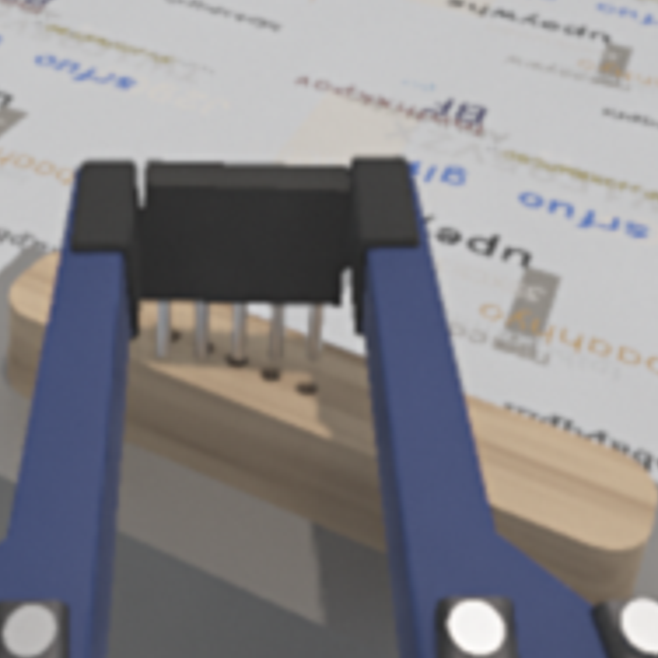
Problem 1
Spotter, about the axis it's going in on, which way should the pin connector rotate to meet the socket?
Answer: Clockwise

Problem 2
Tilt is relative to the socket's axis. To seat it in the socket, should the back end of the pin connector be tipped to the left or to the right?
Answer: right

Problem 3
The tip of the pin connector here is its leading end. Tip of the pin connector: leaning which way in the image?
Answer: Right

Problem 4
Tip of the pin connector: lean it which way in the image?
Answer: Left
